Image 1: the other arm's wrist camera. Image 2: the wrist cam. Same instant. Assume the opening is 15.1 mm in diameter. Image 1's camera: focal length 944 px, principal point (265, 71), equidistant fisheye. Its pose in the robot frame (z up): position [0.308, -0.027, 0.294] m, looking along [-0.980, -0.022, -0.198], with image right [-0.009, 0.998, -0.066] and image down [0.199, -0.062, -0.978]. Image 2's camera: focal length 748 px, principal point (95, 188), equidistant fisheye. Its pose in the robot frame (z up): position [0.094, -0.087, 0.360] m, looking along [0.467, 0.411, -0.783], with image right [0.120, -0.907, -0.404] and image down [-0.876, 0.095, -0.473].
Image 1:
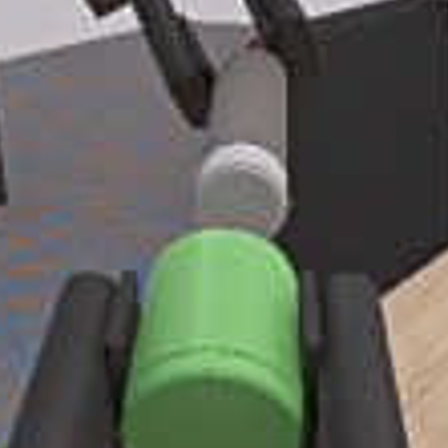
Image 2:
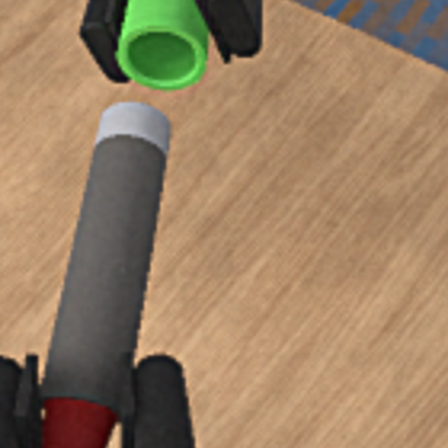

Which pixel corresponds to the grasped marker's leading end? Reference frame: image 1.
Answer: (239, 207)
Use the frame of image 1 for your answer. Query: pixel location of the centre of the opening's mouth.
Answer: (222, 293)
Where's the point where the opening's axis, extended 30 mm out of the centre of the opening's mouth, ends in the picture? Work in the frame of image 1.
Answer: (229, 191)
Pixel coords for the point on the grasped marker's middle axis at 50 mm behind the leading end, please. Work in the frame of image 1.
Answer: (250, 96)
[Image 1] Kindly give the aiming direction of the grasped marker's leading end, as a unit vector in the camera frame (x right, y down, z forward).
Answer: [-0.02, 0.31, -0.95]
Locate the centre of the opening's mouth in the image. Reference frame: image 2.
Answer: (161, 59)
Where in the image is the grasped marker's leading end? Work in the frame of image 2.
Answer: (136, 121)
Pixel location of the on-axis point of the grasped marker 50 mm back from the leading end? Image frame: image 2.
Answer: (91, 357)
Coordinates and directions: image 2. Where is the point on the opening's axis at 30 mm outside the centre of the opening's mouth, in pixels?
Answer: (143, 168)
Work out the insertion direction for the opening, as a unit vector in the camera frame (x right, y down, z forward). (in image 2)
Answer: [0.18, -0.80, 0.57]
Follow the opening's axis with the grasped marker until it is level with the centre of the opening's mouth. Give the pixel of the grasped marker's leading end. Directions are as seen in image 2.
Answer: (149, 53)
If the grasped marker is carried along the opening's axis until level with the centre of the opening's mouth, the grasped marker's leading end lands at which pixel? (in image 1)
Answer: (236, 278)
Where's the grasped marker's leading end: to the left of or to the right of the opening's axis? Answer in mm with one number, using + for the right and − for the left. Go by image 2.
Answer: -2.8
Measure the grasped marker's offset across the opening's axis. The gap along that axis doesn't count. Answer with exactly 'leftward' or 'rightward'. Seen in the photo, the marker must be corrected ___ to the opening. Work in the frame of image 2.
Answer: rightward
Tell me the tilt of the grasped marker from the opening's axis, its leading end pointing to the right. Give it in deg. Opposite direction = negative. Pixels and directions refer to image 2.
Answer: 0.0
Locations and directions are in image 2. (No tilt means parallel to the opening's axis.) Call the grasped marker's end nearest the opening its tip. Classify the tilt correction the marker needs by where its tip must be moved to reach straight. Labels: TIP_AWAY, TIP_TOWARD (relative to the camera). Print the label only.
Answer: TIP_AWAY
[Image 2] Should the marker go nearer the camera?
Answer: No
